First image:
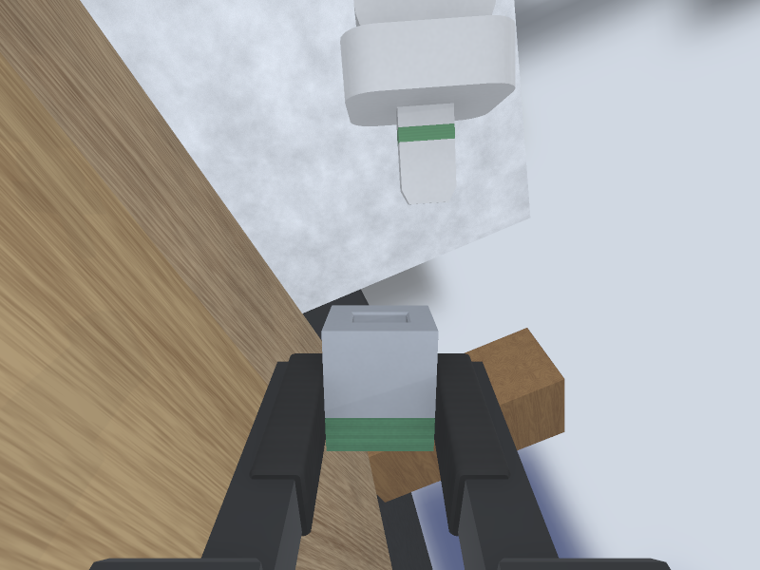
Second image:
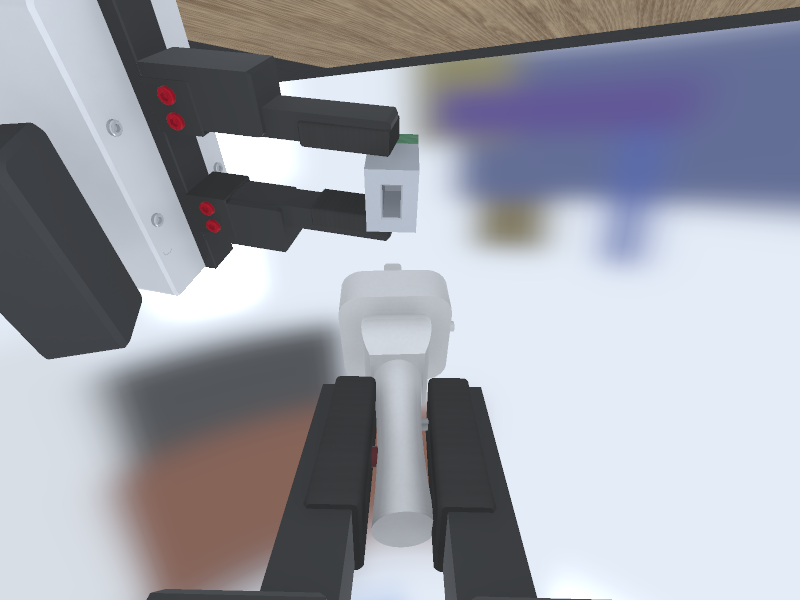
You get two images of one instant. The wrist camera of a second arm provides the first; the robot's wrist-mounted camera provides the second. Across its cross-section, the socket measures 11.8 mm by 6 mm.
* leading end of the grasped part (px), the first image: (428, 203)
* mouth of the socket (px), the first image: (379, 316)
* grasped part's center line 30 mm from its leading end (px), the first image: (421, 40)
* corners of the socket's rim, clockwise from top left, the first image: (353, 312), (406, 312), (408, 321), (351, 321)
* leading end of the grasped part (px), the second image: (392, 274)
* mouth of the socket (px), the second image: (391, 202)
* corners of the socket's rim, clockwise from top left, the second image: (382, 186), (401, 186), (400, 218), (382, 218)
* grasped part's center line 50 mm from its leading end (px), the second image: (399, 421)
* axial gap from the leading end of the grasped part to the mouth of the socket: 0.0240 m
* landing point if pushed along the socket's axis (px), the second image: (394, 228)
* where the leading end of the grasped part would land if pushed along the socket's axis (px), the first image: (424, 315)

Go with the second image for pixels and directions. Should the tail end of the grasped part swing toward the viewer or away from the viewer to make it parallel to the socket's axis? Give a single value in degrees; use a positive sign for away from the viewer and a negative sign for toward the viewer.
4

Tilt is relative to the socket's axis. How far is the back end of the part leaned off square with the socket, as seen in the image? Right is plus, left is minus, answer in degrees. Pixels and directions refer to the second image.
3°

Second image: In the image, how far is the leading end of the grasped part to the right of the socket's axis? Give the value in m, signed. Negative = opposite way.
0.0016

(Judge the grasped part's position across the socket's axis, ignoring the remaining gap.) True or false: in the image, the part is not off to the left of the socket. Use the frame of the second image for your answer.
True

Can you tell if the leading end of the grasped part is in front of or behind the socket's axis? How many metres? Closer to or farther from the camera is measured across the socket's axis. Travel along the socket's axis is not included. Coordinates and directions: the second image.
behind, 0.0097 m

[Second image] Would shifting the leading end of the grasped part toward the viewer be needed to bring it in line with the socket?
yes

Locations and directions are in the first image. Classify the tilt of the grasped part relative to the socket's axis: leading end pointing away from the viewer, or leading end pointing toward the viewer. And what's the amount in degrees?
toward, 3 degrees
